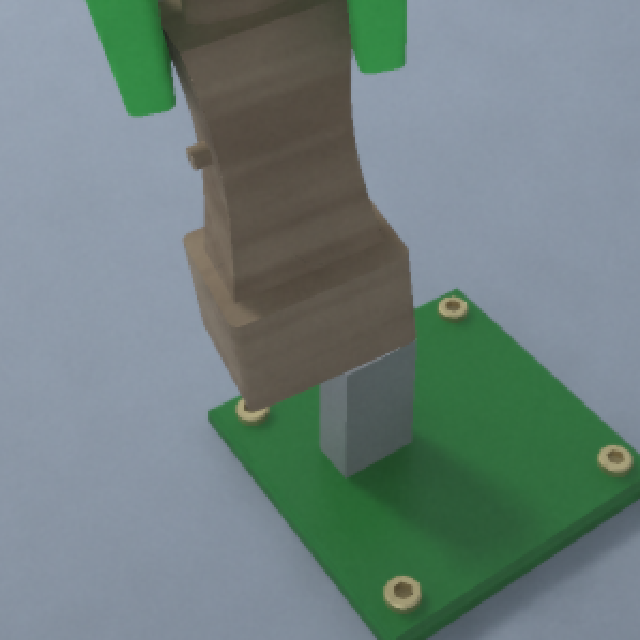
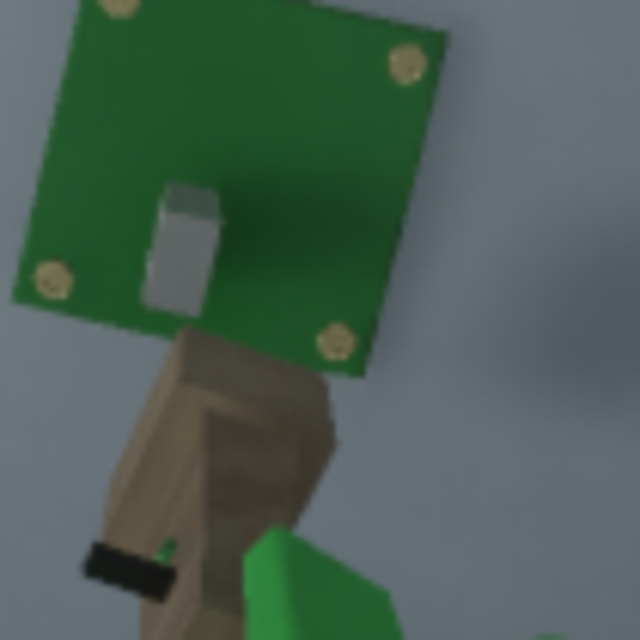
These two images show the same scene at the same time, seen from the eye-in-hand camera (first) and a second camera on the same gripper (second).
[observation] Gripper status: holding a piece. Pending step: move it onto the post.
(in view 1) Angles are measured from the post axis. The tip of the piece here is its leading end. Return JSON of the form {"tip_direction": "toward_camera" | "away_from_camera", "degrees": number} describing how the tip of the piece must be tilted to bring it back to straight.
{"tip_direction": "toward_camera", "degrees": 4}
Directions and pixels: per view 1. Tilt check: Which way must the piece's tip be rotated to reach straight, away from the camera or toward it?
The tip must be rotated 4° toward the camera.
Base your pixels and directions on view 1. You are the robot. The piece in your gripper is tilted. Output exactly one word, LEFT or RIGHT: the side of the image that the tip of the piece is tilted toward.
RIGHT
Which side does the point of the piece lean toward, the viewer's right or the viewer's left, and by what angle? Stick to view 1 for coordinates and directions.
The viewer's right, 6°
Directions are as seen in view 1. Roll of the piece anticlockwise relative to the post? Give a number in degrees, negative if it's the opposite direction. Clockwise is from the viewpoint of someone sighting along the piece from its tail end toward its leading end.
-9
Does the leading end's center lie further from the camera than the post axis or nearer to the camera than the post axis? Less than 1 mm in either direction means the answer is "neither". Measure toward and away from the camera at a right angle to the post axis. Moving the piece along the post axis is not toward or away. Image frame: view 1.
Nearer
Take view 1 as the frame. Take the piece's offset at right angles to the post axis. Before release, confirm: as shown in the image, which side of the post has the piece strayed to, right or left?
Left
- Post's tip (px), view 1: (368, 343)
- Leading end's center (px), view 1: (308, 330)
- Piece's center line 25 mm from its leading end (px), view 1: (284, 190)
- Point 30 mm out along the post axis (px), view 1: (371, 185)
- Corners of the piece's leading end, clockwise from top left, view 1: (200, 320), (359, 254), (420, 340), (251, 416)
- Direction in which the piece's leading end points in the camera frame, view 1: [0.08, 0.78, 0.62]
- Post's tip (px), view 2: (181, 264)
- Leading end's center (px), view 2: (216, 434)
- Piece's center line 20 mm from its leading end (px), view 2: (215, 519)
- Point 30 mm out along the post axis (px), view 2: (181, 328)
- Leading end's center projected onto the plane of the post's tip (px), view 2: (213, 388)
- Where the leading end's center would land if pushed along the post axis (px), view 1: (310, 420)
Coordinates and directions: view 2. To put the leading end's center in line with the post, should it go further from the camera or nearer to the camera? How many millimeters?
16.8 mm nearer
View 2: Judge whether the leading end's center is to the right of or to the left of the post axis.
Right
